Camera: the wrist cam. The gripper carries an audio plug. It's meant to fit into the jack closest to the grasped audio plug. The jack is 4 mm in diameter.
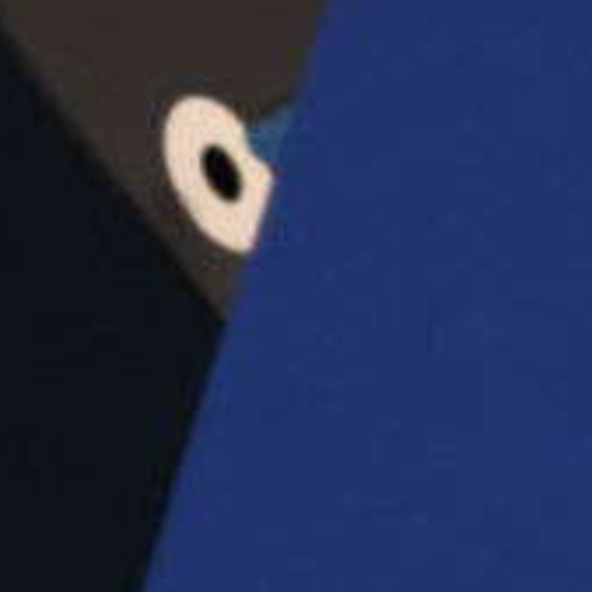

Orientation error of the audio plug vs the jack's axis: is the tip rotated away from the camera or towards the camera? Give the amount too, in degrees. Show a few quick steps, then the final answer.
If it were straight, the audio plug would be seen about 59° from end-on
It's seen about 54° from end-on
Its back end leans 59 - 54 = 5° towards the camera, so its tip points away from the camera
Answer: 5° away

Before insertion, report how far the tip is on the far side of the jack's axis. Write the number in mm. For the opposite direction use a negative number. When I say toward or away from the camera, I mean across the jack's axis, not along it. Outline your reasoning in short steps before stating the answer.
Tip at (257, 141), jack at (221, 173)
Gap along the axis ≈ 6.5 mm
Pushed straight in, it lands at (167, 185)
Its miss has a component of 53.0 px towards the camera
Scale that way ≈ 9.57 px/mm
Offset = 53.0 / 9.57 = 5.5 mm
Answer: -5.5
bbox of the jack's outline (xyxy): [199, 143, 242, 204]
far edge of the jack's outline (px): (237, 165)
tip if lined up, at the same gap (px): (308, 131)
